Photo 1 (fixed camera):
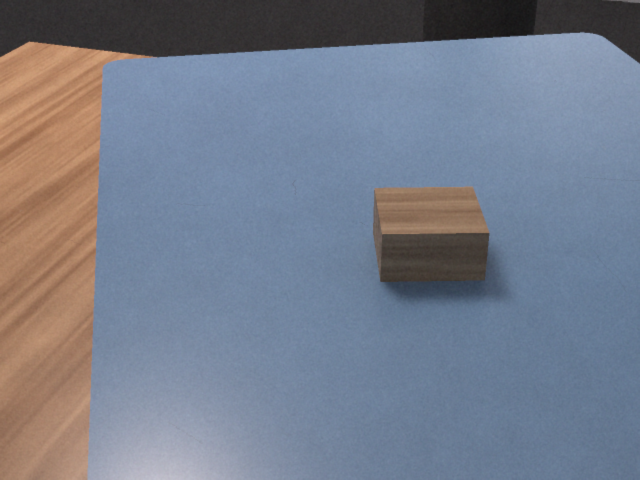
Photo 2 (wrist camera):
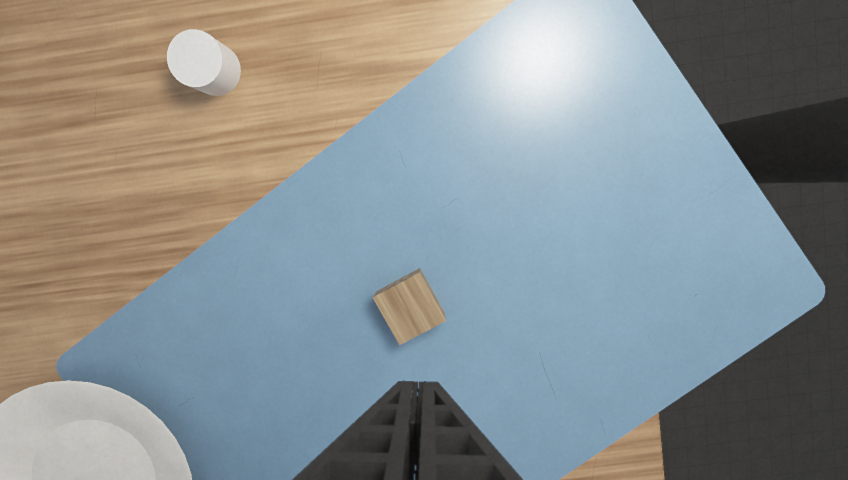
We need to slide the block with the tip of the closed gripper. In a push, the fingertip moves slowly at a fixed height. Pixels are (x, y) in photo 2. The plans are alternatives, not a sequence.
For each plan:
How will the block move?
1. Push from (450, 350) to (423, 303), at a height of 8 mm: It slides, and turns counterclockwise by about 30° (seen from above).
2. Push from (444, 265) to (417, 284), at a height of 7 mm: It slides, and turns counterclockwise by about 20° (seen from above).
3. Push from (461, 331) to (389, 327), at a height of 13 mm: It slides, and turns clockwise by about 25° (seen from above).
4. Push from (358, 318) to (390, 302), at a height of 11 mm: It slides, and turns clockwise by about 30° (seen from above).
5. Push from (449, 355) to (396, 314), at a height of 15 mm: It slides, and turns clockwise by about 30° (seen from above).
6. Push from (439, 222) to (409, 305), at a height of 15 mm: It slides, and turns counterclockwise by about 10° (seen from above).
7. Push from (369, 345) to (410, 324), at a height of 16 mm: It slides, and turns counterclockwise by about 25° (seen from above).
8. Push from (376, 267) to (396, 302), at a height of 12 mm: It slides, and turns counterclockwise by about 20° (seen from above).
